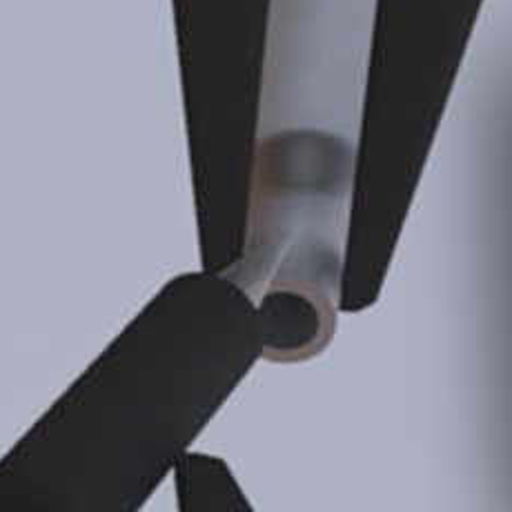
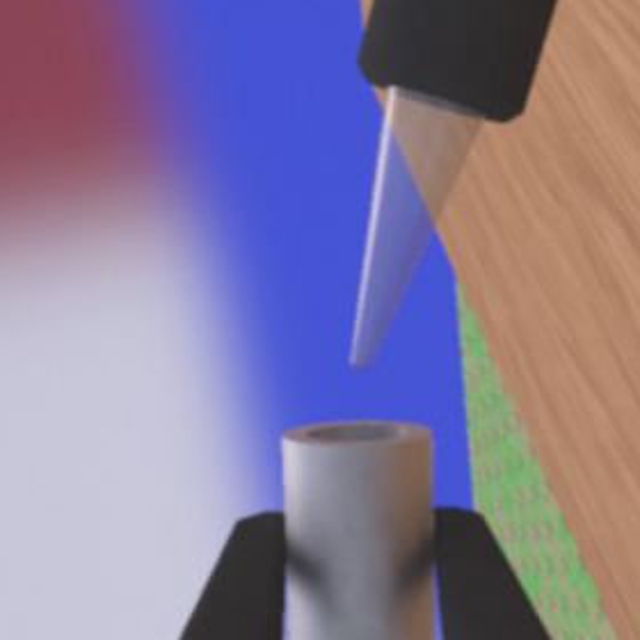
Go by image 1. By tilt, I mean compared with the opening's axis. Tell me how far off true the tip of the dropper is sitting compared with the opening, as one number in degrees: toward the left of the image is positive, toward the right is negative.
-18°

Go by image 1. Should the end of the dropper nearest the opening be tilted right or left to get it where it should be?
left

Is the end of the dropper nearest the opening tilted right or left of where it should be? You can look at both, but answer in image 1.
right

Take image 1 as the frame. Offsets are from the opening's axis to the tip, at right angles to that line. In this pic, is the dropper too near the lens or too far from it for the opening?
Too near

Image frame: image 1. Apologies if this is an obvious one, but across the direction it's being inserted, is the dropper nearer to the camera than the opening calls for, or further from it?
nearer
